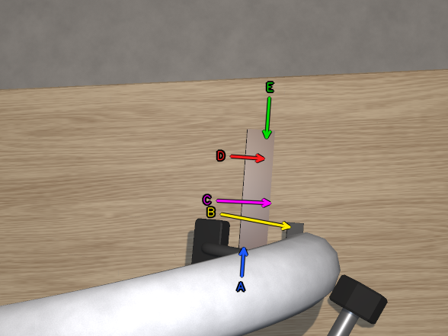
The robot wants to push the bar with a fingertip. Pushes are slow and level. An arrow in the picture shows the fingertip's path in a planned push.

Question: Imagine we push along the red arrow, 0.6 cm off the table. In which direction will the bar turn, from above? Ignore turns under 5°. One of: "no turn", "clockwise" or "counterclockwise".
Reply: clockwise

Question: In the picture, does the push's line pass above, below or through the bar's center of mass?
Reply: Above it

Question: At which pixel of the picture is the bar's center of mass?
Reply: (256, 197)

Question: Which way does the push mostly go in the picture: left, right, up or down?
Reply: right
